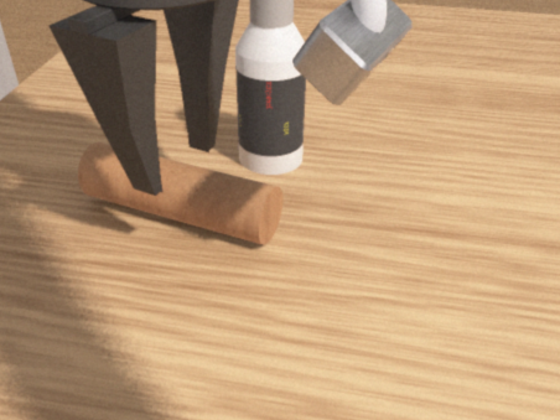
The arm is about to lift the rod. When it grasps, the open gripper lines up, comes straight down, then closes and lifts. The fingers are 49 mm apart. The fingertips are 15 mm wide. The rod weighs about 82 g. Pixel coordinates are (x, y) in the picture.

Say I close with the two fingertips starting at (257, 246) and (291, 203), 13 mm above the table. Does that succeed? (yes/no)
yes
